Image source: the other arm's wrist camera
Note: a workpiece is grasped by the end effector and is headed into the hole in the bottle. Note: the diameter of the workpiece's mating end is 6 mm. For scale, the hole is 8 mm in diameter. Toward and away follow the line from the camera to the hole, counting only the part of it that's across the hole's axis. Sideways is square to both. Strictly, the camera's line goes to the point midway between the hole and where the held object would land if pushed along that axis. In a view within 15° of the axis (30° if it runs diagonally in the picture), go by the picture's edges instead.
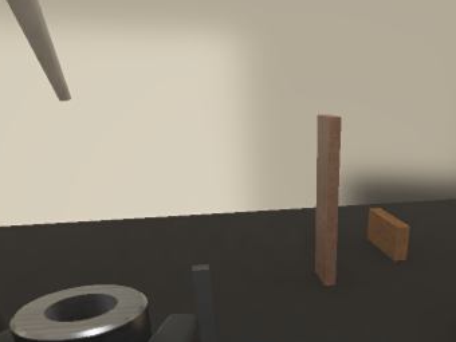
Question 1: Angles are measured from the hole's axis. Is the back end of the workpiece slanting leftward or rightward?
It slants leftward.

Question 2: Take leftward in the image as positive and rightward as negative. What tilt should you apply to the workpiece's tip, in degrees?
13°

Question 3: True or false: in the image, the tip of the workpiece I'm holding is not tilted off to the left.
True

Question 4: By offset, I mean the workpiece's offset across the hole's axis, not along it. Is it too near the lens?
No

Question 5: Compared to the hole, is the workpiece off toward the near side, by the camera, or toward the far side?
Toward the far side, 1.3 mm.

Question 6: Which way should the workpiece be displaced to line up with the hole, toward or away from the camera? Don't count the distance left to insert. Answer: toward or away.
toward

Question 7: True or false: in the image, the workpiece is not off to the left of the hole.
True

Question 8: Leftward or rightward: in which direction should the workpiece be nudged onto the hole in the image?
Leftward

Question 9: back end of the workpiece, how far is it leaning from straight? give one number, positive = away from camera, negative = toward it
-16°

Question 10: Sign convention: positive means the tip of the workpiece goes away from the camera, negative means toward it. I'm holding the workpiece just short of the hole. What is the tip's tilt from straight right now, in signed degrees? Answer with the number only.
16

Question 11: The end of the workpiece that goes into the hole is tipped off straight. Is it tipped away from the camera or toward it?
away
